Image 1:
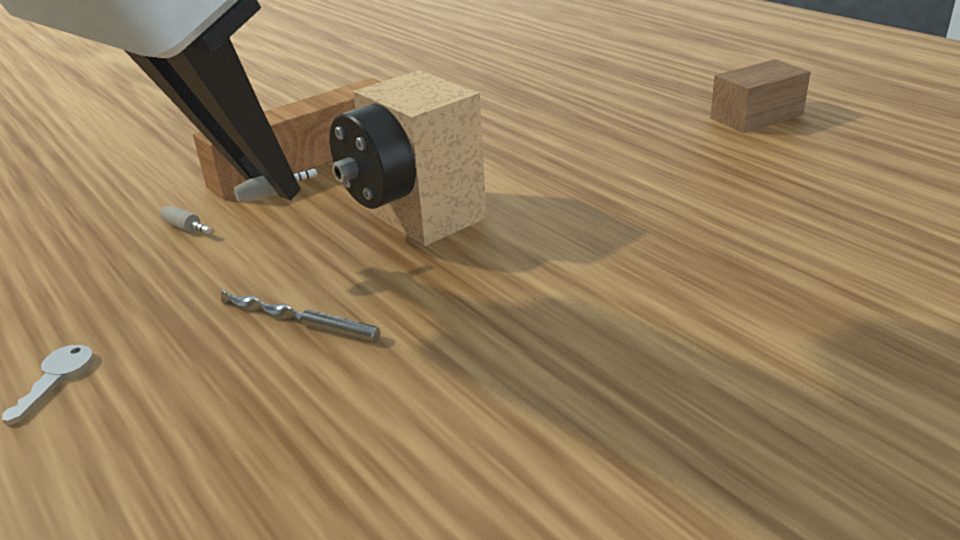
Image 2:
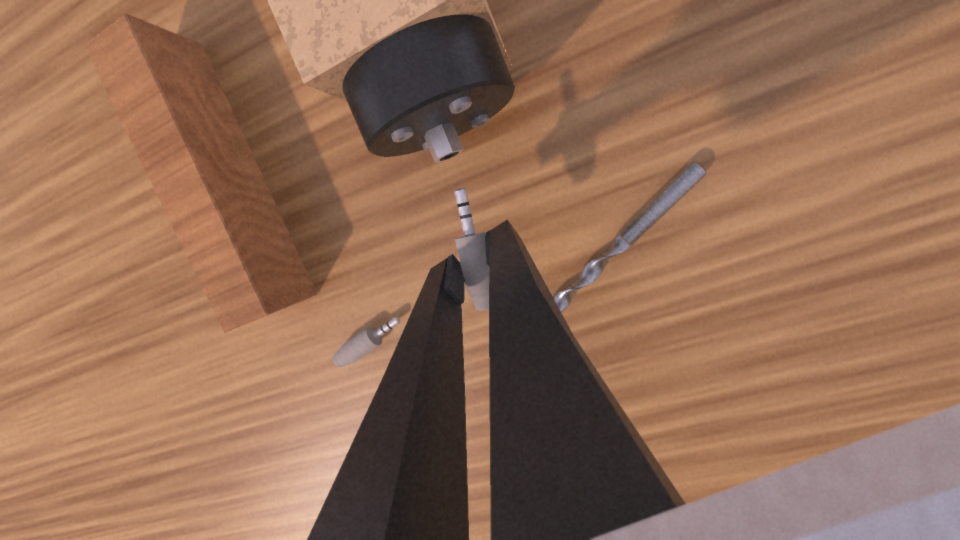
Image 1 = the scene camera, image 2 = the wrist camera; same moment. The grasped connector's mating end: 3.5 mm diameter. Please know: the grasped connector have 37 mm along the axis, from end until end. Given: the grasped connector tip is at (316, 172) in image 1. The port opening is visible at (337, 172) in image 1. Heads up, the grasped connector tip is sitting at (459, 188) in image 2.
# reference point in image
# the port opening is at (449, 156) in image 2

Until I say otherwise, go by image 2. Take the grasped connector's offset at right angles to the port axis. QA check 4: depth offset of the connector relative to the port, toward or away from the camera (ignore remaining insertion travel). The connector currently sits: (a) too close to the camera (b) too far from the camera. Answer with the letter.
a
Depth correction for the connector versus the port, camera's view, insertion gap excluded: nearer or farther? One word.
farther
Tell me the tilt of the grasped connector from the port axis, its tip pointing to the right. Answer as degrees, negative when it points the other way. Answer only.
+10
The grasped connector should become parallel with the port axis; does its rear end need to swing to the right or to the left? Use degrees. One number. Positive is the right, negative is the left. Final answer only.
+10
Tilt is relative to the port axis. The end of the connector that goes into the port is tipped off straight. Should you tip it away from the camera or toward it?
away
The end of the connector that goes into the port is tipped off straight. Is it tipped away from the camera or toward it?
toward
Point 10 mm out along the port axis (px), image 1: (318, 179)
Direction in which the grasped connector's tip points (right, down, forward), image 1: [0.86, -0.31, 0.40]
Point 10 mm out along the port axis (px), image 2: (462, 187)
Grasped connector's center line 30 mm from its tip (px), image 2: (481, 287)
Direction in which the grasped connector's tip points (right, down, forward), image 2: [-0.22, -0.97, -0.14]
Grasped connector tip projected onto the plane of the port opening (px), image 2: (445, 154)
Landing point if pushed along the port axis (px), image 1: (336, 164)
